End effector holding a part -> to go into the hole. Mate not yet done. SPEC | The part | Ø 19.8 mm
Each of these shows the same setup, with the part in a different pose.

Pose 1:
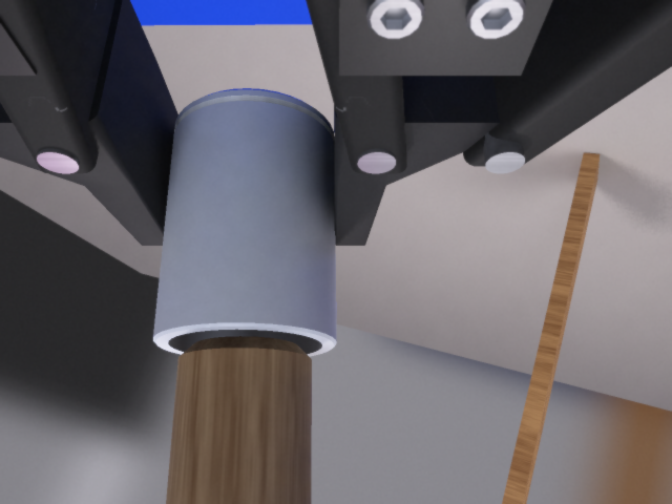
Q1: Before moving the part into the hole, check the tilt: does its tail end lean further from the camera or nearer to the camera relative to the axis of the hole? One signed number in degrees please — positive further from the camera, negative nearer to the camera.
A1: 0

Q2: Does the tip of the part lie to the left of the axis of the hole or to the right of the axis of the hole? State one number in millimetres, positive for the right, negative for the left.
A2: 0.0
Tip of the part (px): (246, 347)
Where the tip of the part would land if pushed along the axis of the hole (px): (246, 346)
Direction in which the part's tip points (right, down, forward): [-0.01, -0.94, 0.35]

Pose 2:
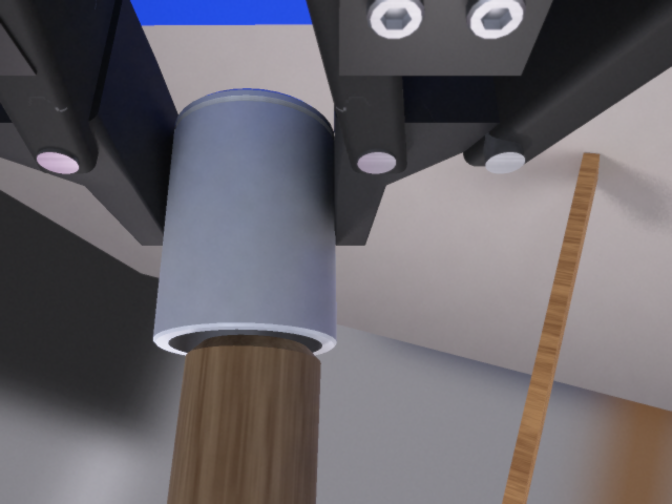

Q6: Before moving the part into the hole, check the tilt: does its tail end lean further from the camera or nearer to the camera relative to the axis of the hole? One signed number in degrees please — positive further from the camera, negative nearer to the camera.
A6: -2

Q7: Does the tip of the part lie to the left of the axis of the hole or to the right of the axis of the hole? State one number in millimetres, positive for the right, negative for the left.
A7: 1.3
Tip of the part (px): (255, 347)
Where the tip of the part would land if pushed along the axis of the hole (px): (255, 344)
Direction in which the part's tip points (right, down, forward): [0.03, -0.92, 0.38]

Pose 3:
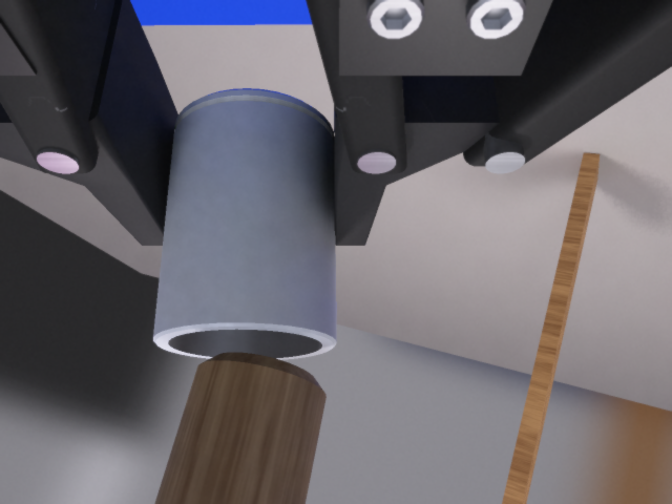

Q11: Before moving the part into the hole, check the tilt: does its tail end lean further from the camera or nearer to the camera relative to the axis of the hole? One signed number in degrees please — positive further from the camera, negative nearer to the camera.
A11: -7

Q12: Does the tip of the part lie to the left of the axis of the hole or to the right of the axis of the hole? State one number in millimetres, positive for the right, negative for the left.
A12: 2.9
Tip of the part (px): (265, 371)
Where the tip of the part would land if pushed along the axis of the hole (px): (265, 347)
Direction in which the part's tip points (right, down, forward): [0.19, -0.86, 0.47]

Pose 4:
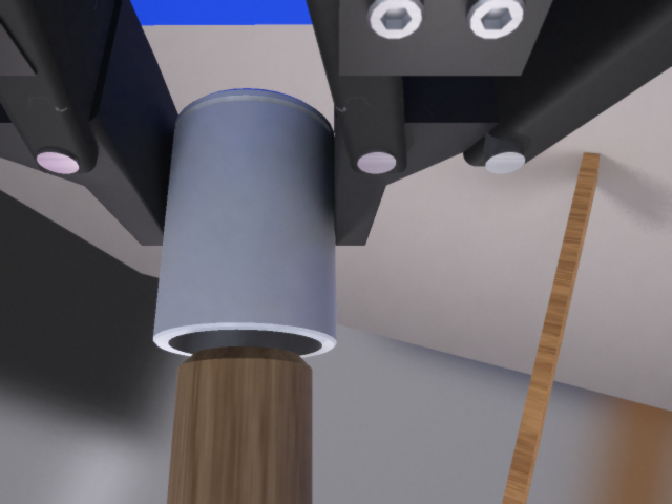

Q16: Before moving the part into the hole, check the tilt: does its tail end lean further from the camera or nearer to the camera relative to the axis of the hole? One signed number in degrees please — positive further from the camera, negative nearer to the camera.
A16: 0

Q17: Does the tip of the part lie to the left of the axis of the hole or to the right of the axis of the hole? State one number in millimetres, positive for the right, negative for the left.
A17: 0.0
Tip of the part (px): (246, 356)
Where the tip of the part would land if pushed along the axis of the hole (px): (247, 346)
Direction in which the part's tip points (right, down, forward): [-0.02, -0.94, 0.35]

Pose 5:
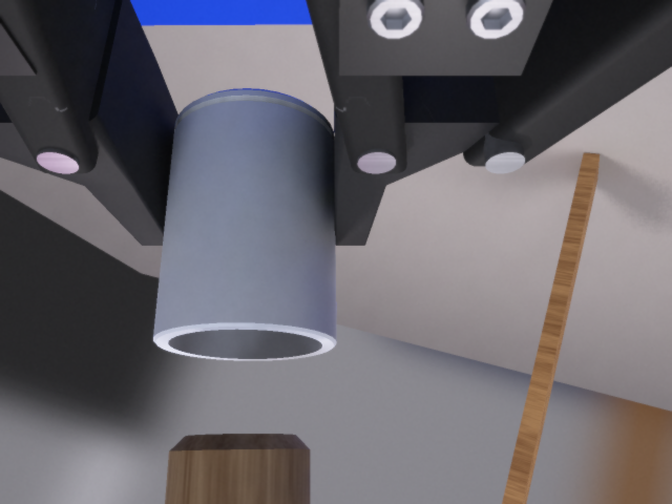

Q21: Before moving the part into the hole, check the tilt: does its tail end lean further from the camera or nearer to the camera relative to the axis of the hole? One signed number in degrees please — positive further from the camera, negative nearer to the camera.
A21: 1

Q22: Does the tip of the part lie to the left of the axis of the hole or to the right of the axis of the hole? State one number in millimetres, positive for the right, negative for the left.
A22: -0.2
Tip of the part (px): (241, 435)
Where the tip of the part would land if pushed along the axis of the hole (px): (245, 346)
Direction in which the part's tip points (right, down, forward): [-0.02, -0.94, 0.34]

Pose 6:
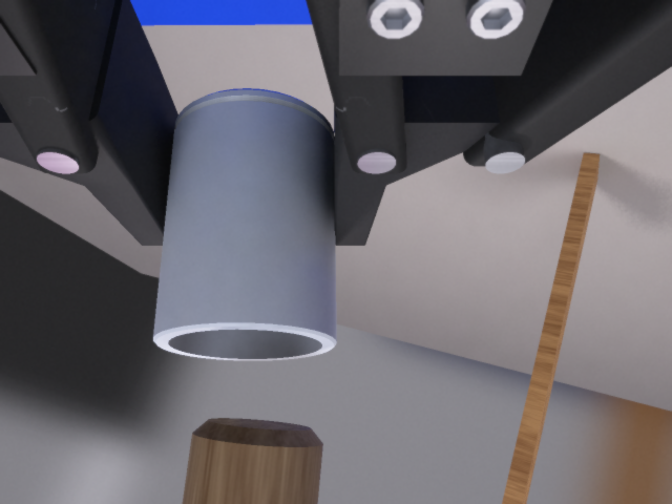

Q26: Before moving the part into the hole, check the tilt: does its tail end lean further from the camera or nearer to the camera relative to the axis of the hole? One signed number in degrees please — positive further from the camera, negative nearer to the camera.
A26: 8

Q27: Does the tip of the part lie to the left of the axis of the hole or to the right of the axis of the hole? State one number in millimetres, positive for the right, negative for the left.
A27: 2.5
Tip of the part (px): (260, 423)
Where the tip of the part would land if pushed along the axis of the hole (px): (262, 351)
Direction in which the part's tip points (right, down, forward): [0.09, -0.97, 0.22]
